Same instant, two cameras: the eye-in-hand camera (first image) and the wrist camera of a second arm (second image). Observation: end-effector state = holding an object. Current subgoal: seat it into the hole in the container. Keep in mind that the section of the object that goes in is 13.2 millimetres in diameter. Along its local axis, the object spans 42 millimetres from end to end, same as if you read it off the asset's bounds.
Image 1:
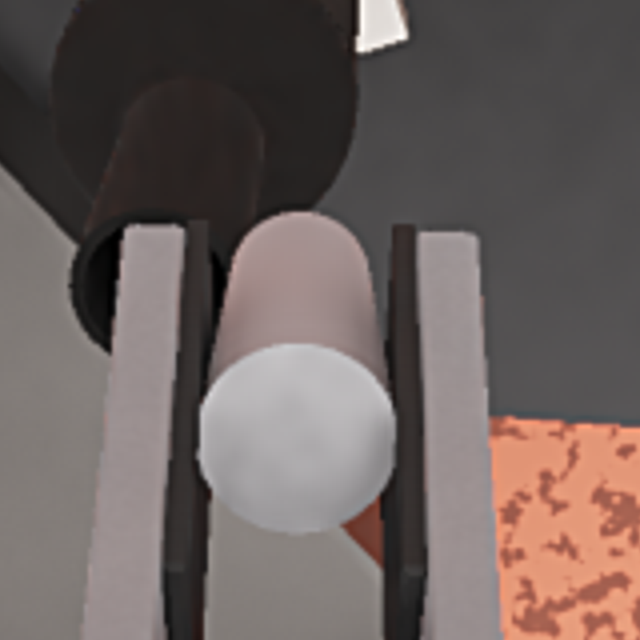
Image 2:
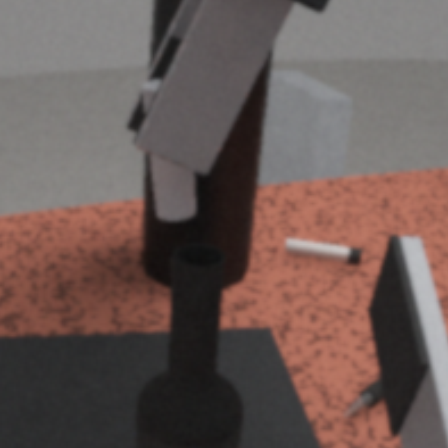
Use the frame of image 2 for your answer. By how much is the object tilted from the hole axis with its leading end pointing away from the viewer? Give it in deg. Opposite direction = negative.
0
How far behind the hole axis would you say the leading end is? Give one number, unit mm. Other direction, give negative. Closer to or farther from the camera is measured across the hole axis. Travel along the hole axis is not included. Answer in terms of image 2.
12.4
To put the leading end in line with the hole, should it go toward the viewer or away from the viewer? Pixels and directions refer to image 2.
toward
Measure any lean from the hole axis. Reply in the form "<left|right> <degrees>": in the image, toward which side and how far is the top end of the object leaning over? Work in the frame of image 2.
left 7
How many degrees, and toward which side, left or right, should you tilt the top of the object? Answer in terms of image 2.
7 degrees, right
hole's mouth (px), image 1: (155,289)
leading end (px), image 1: (300,279)
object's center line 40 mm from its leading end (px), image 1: (297,430)
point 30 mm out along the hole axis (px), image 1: (119,430)
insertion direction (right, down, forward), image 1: [0.00, -0.41, 0.91]
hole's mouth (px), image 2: (198,255)
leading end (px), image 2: (176,212)
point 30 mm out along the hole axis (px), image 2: (204,164)
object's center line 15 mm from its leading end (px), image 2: (172,168)
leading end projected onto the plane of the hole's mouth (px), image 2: (175,236)
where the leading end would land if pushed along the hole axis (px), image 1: (303,245)
